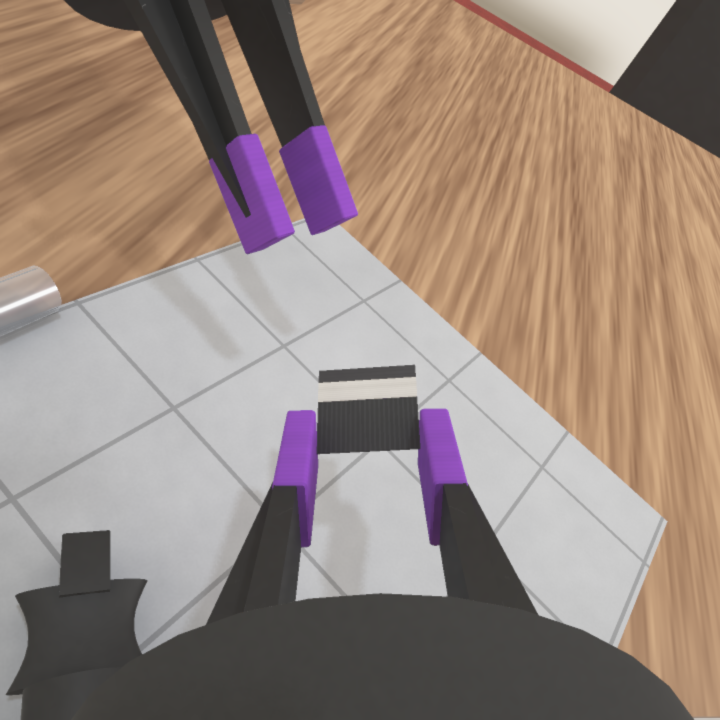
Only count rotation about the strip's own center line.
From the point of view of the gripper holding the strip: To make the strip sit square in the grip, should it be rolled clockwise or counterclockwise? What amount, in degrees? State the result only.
clockwise, 6 degrees

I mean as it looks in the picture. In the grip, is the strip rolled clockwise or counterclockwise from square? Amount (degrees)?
counterclockwise, 6 degrees

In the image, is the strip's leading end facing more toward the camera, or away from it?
away

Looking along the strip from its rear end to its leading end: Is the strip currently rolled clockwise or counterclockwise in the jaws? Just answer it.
counterclockwise
